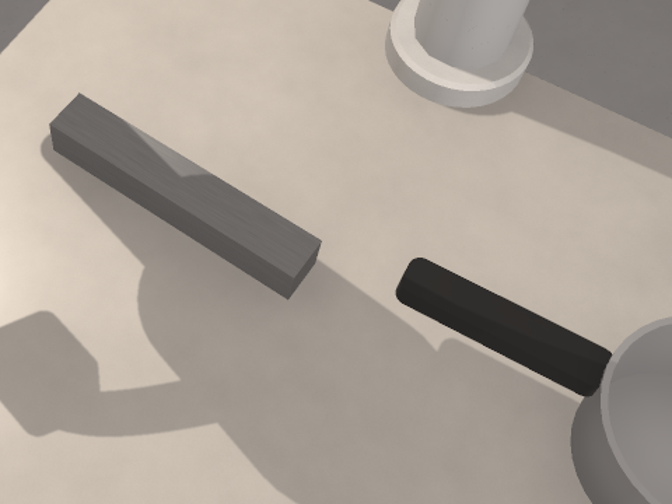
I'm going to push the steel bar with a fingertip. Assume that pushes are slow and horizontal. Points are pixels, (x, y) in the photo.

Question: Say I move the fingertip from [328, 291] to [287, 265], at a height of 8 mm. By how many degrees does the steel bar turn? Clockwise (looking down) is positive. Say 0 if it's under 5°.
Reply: 0
